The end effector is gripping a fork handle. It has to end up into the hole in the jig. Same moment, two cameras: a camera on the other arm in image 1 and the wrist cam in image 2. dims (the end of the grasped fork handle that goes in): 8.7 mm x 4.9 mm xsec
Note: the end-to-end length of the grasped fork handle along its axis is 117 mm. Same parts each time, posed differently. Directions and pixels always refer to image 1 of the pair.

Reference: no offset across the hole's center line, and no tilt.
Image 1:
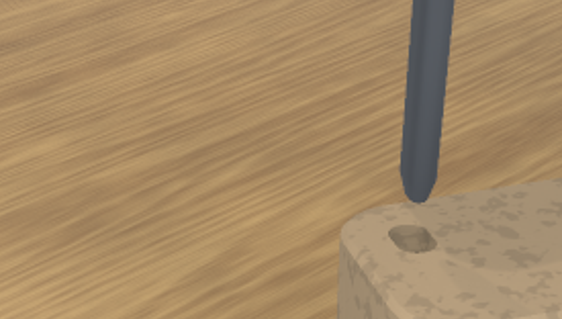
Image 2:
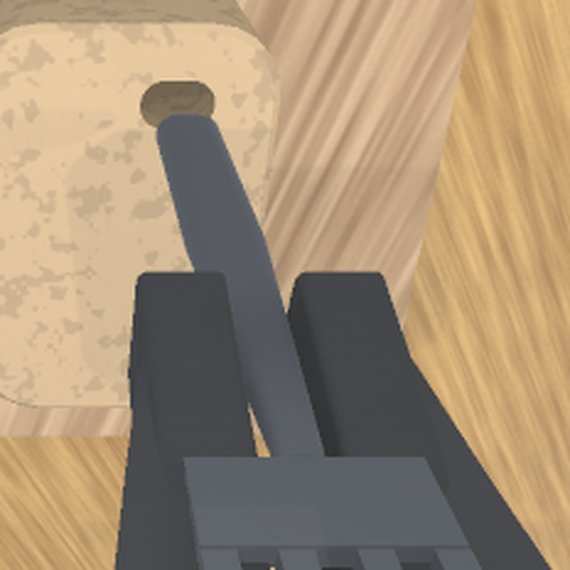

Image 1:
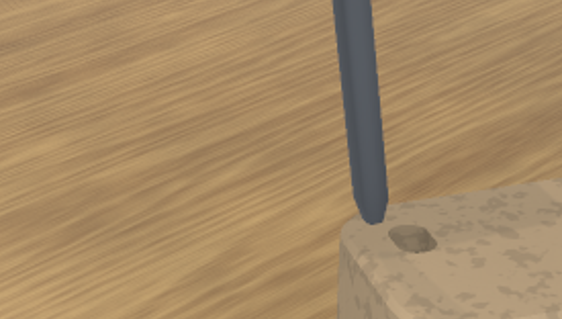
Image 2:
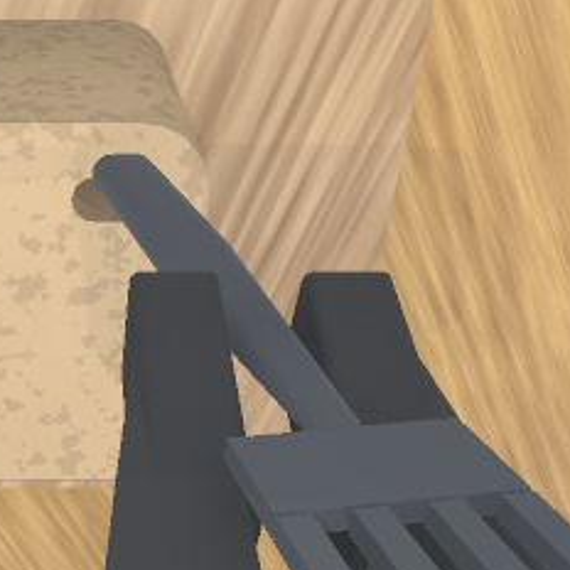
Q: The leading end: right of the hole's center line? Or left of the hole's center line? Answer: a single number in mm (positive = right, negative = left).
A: -7.2

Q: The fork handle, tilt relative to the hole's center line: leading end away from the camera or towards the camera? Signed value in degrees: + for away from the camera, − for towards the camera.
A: -6

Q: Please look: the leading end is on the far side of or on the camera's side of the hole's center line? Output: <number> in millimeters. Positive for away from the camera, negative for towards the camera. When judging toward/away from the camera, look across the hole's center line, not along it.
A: -2.3

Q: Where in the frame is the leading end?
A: (372, 219)

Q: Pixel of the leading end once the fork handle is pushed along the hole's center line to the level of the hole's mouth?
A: (371, 243)

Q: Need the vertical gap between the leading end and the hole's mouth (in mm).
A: 4.7 mm

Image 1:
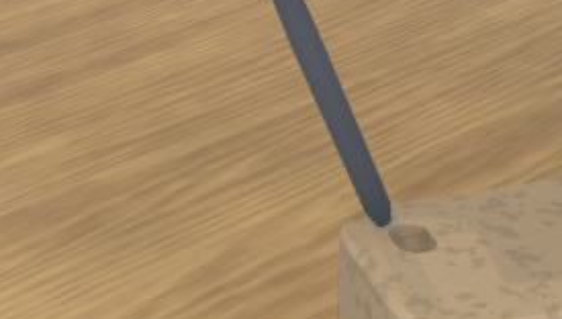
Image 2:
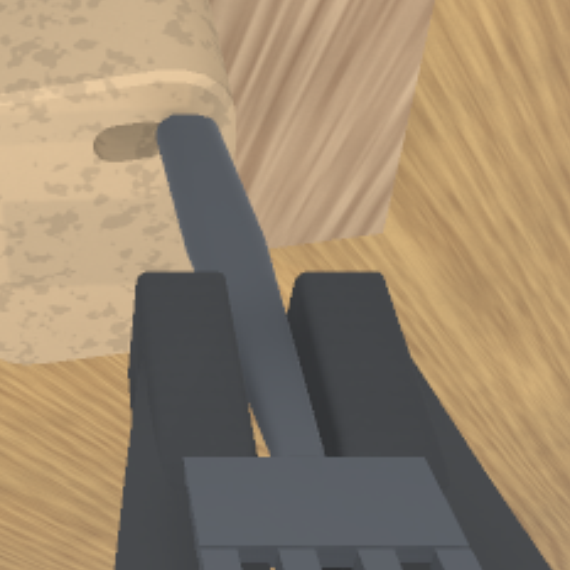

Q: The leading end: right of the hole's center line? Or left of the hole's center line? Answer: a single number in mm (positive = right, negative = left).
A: -5.6

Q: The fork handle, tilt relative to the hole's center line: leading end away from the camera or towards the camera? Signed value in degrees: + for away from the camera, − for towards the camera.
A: 10

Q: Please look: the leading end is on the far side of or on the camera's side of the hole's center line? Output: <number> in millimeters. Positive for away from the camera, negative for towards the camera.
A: 5.9

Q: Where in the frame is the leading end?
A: (382, 218)

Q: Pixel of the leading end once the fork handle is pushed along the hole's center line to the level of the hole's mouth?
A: (382, 222)

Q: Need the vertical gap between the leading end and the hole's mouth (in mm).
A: 0.8 mm

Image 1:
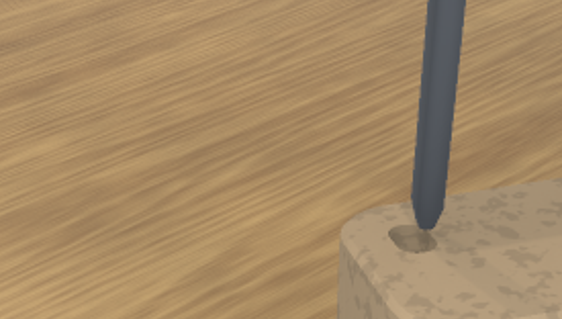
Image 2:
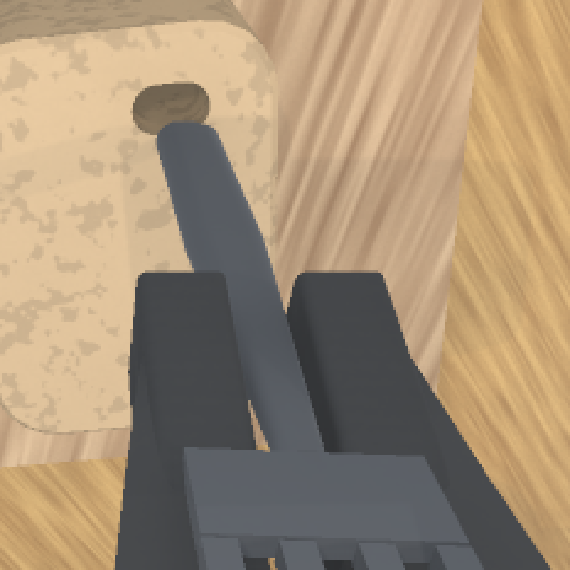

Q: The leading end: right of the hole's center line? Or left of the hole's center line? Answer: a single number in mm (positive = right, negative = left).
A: 2.0

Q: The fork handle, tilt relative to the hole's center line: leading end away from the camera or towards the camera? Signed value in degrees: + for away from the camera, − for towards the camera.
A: 0

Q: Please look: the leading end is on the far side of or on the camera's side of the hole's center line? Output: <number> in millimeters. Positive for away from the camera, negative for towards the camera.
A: 2.6

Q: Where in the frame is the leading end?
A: (425, 223)

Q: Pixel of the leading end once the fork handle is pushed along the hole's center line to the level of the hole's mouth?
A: (424, 232)

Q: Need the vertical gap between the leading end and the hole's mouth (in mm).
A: 1.8 mm

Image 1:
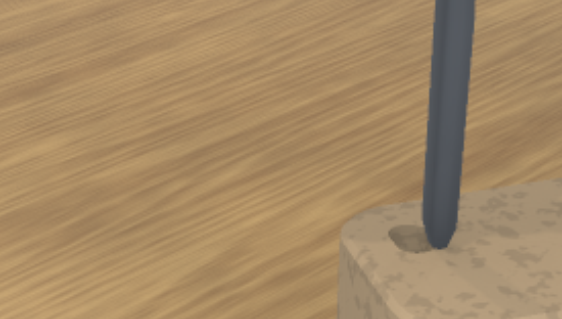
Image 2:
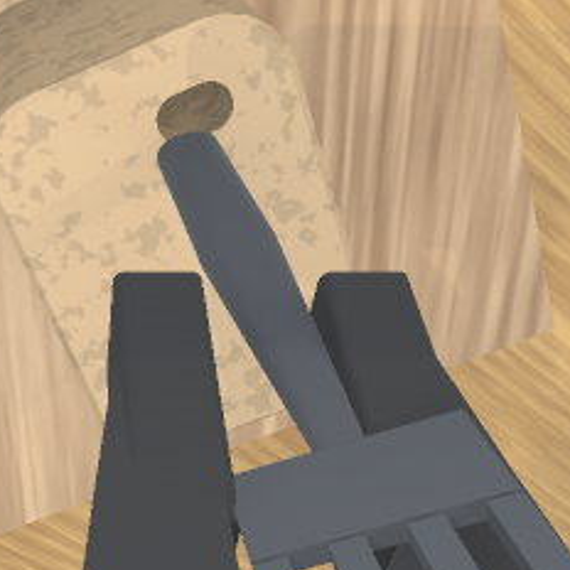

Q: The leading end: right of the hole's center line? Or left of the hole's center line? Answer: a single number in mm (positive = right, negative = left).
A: 4.4

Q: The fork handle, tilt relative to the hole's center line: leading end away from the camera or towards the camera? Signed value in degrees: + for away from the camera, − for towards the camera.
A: 1

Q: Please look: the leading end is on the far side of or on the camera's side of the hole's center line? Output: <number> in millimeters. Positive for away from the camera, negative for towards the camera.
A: -1.3

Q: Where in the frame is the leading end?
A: (437, 242)

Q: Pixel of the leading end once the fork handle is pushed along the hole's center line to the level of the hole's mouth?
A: (437, 243)

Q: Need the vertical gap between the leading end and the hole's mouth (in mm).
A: 0.2 mm
